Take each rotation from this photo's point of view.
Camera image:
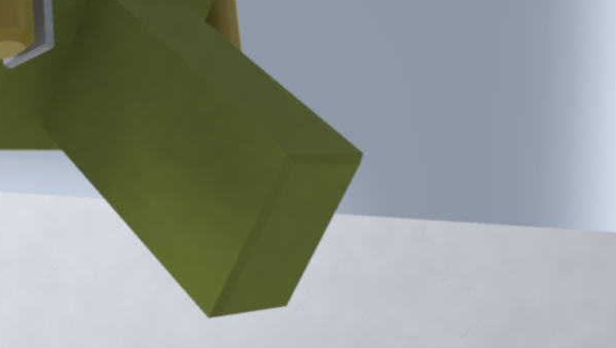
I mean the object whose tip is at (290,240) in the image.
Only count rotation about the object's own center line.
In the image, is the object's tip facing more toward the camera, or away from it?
Toward
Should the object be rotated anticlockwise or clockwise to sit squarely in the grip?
Clockwise
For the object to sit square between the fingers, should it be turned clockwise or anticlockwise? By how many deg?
11.0° clockwise
